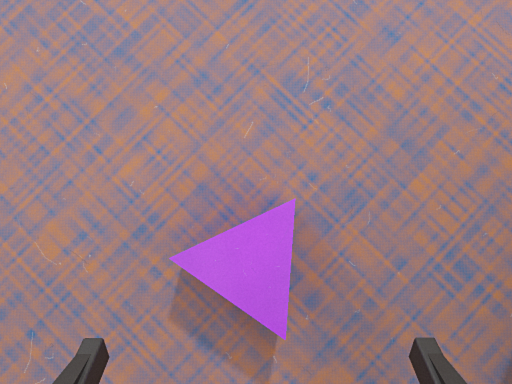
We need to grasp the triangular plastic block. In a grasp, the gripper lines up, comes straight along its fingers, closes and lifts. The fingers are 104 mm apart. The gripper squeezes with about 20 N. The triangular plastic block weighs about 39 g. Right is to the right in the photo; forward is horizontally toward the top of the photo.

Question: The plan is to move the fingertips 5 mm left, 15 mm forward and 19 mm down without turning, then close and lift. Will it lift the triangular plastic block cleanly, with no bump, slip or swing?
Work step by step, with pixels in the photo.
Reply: Open fingertips: [115, 291] and [375, 291]
Their height above the table: 30 mm
Way in: clear.
The fingers overlap it by 5 mm from their tips.
They meet a corner or a slope.
That's too steep for friction to hold.
Answer: No.

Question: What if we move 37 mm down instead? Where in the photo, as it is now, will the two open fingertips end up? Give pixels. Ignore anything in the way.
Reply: [142, 318] and [375, 318]

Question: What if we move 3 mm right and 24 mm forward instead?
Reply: [117, 277] and [415, 276]

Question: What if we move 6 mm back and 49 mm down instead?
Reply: [150, 325] and [367, 324]

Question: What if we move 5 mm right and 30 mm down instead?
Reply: [147, 323] and [391, 322]

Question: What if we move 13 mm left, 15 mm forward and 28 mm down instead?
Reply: [106, 287] and [350, 286]
